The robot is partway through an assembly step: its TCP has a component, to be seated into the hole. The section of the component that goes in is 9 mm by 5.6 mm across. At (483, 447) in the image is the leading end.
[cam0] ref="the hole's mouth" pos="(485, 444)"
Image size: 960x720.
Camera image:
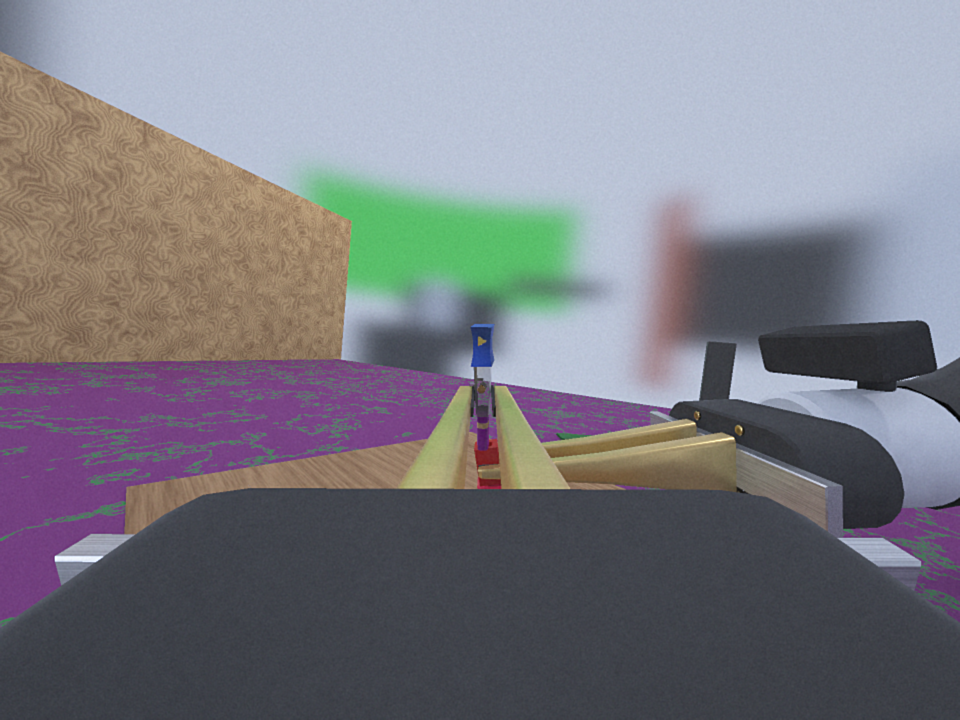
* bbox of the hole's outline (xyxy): [479, 441, 492, 447]
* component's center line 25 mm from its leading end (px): (483, 401)
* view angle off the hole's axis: 74 degrees
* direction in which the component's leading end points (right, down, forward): [0.00, 0.98, 0.19]
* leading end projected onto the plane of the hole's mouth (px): (483, 448)
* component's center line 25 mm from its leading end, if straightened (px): (475, 400)

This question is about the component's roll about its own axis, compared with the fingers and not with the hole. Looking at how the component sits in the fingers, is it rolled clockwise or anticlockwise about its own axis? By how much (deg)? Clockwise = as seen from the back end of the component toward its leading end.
Hard to tell from this view: somewhere between 16 degrees clockwise and 11 degrees anticlockwise. A closer look or another angle would help.

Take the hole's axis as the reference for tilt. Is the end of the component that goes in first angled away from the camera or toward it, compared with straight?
away

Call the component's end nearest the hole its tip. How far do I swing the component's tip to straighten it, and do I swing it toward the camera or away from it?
9°, toward the camera

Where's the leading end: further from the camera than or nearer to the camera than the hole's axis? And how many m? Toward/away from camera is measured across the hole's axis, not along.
0.0073 m nearer

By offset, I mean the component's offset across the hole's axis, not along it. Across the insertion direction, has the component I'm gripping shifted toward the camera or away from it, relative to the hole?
It has shifted toward the camera.

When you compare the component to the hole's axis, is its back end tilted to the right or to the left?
right

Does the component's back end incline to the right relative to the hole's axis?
yes

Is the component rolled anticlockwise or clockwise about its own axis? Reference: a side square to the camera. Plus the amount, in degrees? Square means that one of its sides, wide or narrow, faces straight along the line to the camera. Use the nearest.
Unclear from this view: probably between 24 degrees clockwise and 4 degrees anticlockwise. A closer look or another angle would help.

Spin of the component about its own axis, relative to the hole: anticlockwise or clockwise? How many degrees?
Can't tell exactly from this view: probably between 19 degrees clockwise and 9 degrees anticlockwise. I'd look again from closer, or from another side.
